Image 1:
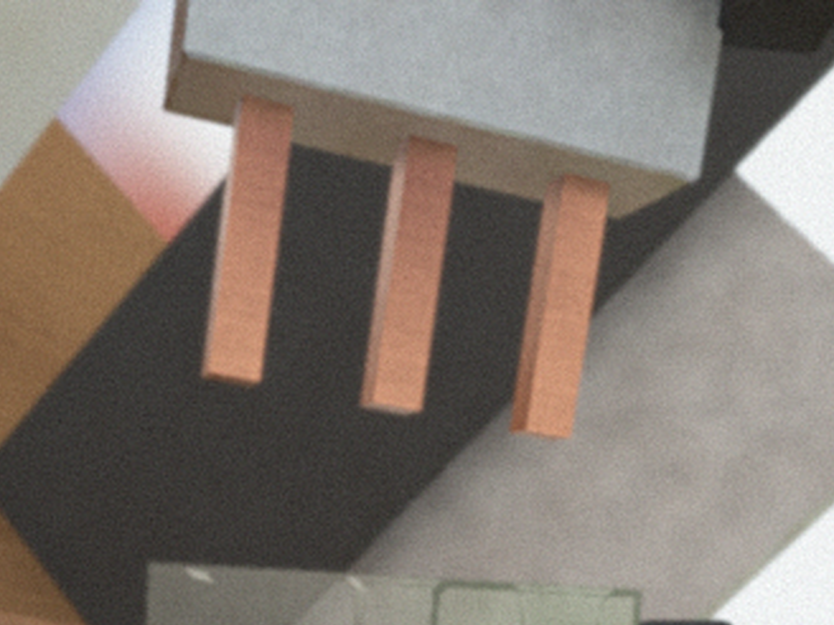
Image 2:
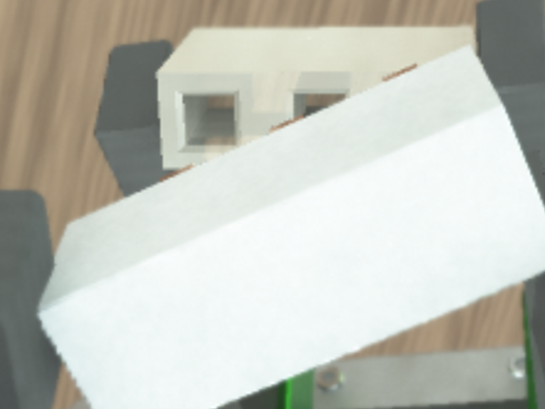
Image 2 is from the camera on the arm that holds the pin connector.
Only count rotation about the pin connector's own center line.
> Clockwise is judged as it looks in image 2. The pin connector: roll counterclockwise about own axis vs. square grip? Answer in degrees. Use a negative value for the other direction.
+23
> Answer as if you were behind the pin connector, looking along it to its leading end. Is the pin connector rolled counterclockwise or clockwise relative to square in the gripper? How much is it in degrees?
Counterclockwise, 23°
